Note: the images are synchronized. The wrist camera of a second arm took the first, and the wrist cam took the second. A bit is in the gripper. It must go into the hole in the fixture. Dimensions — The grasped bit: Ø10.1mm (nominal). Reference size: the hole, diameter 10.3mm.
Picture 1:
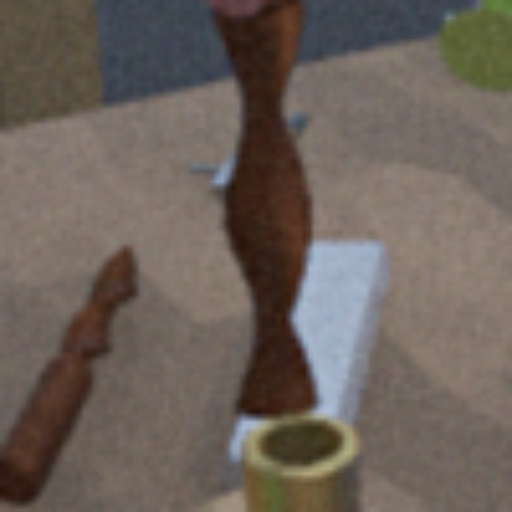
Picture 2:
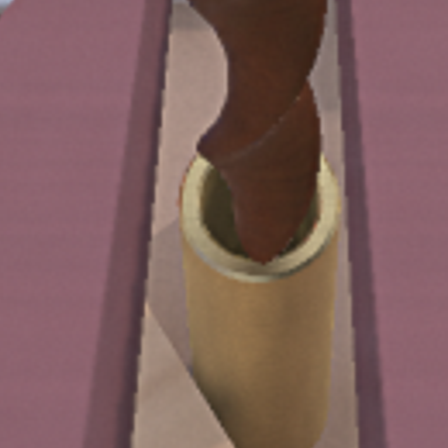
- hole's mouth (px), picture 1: (300, 441)
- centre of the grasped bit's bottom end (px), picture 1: (277, 409)
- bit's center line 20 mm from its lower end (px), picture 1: (269, 253)
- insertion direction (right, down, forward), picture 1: [0.03, 0.88, 0.47]
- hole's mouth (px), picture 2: (259, 199)
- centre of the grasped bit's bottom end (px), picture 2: (259, 206)
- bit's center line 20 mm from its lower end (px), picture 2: (258, 102)
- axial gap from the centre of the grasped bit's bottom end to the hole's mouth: 4.6 mm
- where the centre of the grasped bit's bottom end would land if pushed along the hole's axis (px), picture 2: (260, 227)
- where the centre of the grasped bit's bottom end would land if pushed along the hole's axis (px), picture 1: (279, 442)
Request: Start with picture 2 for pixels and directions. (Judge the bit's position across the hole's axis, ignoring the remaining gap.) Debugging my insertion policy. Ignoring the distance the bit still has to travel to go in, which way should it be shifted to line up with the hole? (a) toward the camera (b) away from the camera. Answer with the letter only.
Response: b
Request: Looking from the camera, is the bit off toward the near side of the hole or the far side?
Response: Near side
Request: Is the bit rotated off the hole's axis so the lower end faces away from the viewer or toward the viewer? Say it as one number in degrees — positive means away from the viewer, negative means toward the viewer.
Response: 0
